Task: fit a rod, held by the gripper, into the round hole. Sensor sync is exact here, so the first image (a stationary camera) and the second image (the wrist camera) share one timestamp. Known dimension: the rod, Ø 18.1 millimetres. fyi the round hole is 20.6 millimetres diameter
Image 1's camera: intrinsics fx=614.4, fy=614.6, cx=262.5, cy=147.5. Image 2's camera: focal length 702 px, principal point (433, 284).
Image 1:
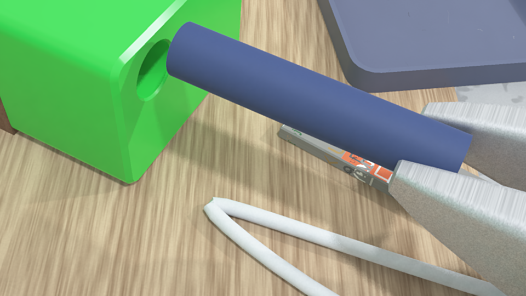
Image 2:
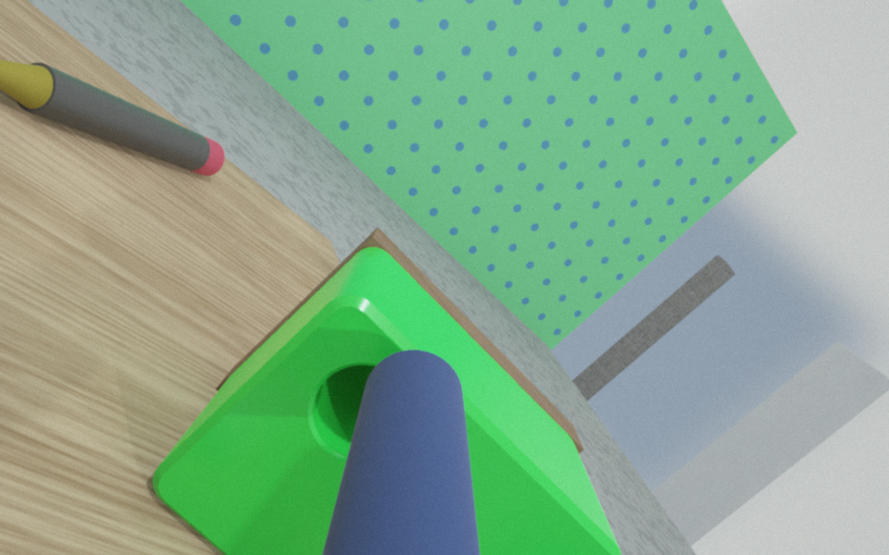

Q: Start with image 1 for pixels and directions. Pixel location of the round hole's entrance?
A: (155, 70)
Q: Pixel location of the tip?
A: (181, 49)
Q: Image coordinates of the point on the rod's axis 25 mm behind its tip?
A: (252, 78)
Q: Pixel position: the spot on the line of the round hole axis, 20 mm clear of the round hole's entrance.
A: (207, 92)
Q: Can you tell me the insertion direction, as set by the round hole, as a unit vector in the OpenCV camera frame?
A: [-0.89, -0.40, 0.23]
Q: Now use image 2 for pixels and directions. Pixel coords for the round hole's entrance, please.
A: (363, 415)
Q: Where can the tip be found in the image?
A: (413, 396)
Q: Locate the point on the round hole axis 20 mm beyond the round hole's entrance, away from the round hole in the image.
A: (352, 462)
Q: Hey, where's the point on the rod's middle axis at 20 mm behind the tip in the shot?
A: (410, 445)
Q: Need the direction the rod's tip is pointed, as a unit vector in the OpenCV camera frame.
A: [0.00, -0.23, 0.97]
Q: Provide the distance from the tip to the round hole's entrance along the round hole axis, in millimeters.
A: 9.5
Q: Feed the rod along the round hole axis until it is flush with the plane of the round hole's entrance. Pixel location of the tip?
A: (415, 377)
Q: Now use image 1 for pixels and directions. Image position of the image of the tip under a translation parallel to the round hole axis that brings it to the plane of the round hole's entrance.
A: (155, 38)
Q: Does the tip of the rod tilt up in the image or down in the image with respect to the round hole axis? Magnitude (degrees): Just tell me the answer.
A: 0°
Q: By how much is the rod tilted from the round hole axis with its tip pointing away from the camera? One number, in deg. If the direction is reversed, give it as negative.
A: 0
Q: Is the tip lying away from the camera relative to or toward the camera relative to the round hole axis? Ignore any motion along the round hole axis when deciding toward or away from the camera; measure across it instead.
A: Toward
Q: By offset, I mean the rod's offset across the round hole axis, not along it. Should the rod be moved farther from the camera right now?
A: Yes
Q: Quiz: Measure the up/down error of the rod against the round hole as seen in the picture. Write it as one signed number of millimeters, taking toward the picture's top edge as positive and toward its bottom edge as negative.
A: +9.6 mm
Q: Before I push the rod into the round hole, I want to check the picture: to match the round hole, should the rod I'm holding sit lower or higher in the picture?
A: lower
